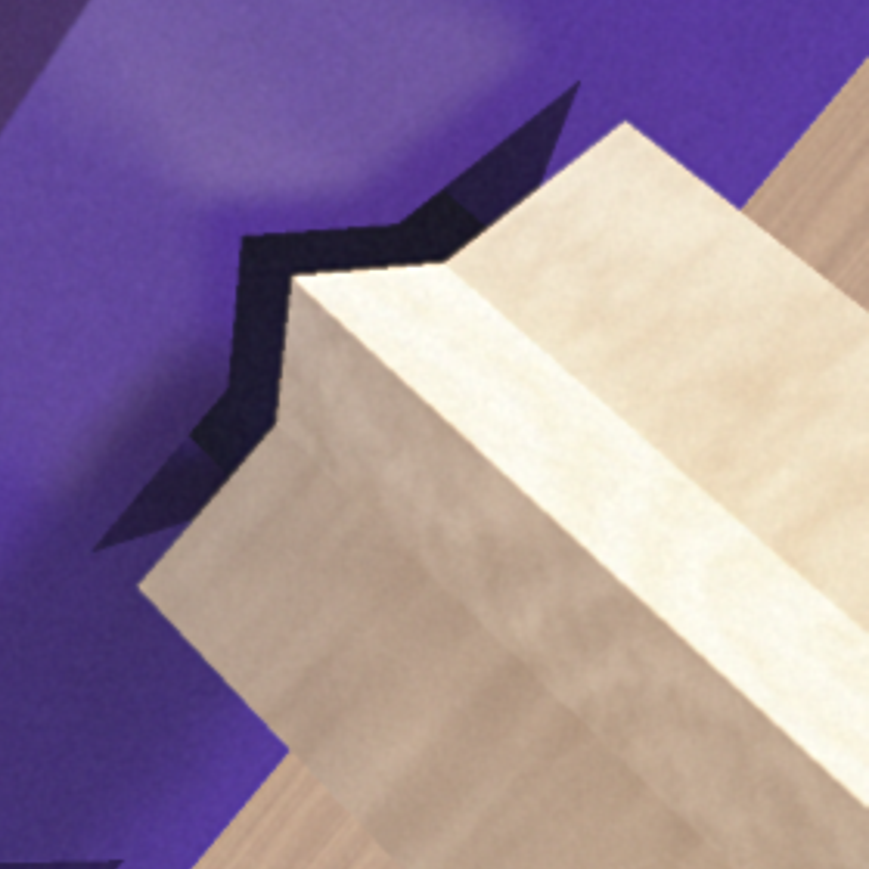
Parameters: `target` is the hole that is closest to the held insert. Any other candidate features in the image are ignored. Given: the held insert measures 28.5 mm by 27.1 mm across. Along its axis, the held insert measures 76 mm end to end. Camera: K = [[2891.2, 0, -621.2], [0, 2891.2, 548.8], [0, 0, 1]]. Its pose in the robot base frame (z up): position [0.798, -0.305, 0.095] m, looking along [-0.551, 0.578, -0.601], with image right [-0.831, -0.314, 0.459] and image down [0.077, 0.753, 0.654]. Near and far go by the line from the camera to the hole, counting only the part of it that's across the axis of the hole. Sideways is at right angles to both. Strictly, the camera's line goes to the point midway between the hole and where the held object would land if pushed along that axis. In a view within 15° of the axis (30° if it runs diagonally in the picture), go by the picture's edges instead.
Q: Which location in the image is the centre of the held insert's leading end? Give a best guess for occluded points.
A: (408, 394)
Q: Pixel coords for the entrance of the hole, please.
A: (363, 358)
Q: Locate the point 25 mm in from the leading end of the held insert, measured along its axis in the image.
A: (827, 782)
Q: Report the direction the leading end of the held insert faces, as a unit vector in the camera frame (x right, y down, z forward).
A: [-0.46, -0.65, 0.60]
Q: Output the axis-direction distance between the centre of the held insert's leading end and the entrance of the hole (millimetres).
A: 3 mm
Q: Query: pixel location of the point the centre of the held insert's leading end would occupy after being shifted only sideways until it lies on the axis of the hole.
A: (405, 397)
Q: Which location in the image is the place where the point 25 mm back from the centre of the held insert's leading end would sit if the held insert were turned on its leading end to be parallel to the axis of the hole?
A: (827, 781)
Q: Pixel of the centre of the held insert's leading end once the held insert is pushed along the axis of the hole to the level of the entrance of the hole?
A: (365, 355)
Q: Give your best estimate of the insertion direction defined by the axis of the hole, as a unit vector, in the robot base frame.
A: [0.00, 0.00, -1.00]
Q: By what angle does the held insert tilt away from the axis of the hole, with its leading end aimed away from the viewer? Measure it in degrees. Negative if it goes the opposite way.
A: 0.0
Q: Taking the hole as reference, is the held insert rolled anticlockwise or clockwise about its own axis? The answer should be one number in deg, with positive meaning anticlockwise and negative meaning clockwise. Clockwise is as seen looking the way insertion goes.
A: 0.0
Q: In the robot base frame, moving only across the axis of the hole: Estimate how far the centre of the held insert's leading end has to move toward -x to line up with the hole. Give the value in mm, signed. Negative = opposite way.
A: 0
